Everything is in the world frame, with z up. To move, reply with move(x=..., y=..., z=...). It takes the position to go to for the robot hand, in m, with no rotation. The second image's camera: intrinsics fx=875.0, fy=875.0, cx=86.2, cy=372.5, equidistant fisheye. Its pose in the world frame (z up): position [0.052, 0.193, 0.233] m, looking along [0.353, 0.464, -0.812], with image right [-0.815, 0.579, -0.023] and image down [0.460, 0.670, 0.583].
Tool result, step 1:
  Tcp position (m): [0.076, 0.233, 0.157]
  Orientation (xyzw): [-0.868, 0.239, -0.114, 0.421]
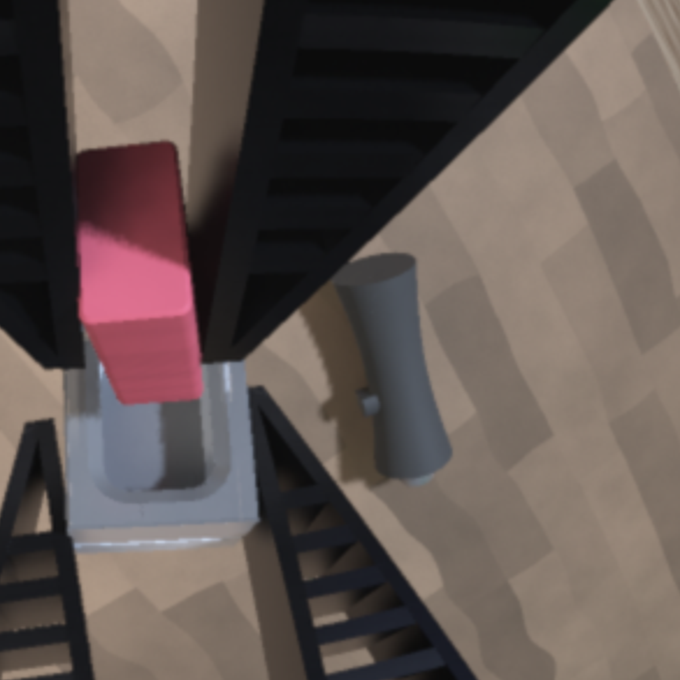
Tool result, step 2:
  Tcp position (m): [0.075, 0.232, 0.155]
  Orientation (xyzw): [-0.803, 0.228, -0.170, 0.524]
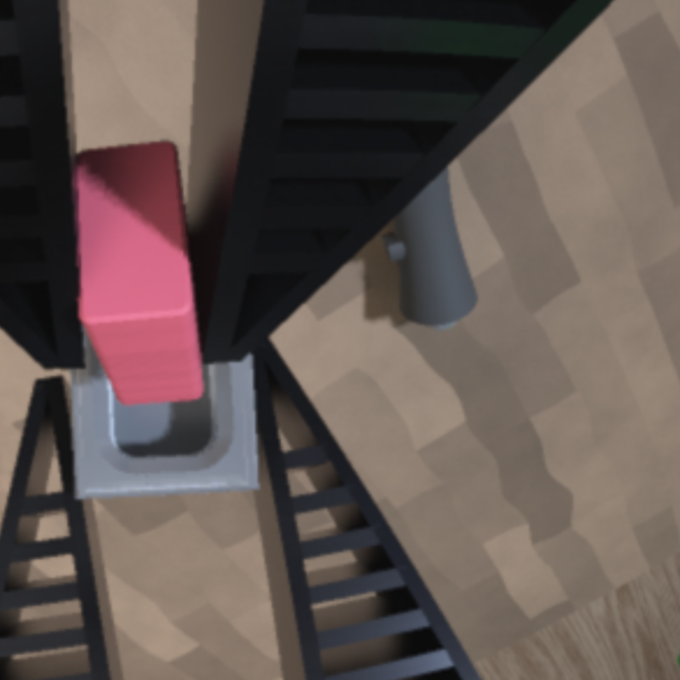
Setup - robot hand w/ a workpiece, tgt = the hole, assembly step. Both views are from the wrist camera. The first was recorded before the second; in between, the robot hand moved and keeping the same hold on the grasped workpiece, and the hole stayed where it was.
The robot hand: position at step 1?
[0.076, 0.233, 0.157]

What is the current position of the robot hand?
[0.075, 0.232, 0.155]
